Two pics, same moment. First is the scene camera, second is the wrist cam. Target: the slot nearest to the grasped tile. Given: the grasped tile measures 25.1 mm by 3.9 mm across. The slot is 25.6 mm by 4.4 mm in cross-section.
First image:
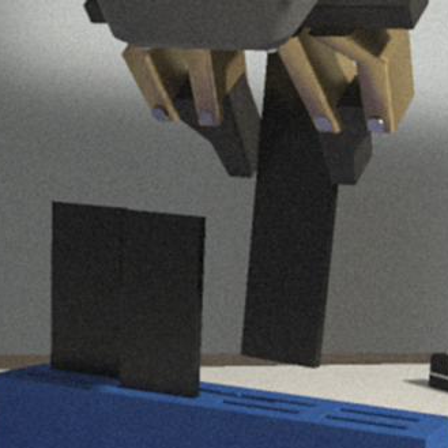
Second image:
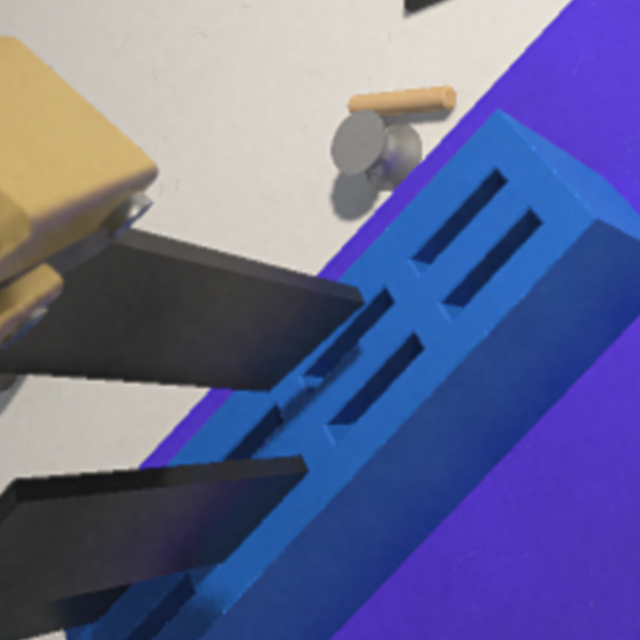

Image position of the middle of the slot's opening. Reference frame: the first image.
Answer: (276, 399)
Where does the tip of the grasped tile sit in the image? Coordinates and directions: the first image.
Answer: (279, 361)
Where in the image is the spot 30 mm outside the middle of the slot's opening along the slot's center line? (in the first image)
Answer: (281, 303)
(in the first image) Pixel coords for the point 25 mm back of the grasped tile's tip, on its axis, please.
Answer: (287, 279)
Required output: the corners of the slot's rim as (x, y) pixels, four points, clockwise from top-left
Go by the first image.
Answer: (235, 395), (241, 393), (317, 404), (311, 406)
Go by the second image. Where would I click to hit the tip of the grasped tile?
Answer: (314, 339)
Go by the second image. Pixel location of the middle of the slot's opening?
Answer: (346, 339)
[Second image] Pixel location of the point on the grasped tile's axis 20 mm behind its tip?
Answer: (230, 326)
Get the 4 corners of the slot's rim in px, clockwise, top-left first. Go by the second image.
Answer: (383, 286), (393, 302), (308, 393), (299, 376)
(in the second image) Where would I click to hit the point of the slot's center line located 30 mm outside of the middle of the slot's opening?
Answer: (227, 327)
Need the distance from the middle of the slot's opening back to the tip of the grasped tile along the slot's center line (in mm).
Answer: 13 mm
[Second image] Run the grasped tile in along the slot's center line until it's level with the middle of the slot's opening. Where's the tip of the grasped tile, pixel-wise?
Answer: (358, 344)
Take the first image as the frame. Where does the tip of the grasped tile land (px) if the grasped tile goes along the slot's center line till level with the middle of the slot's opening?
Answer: (277, 402)
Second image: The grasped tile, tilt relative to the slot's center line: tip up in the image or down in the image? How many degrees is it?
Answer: Down, 2°
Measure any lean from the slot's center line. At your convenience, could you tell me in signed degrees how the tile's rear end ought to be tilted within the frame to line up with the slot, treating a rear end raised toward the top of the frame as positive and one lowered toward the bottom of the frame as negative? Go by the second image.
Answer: -2°
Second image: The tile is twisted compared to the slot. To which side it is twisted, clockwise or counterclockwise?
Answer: Clockwise
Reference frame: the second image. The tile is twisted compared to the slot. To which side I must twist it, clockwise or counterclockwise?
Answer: Counterclockwise
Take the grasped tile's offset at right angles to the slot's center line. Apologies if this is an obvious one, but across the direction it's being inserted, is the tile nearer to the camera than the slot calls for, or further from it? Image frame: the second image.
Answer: nearer
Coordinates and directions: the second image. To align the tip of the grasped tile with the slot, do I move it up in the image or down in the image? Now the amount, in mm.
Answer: Up, 1 mm
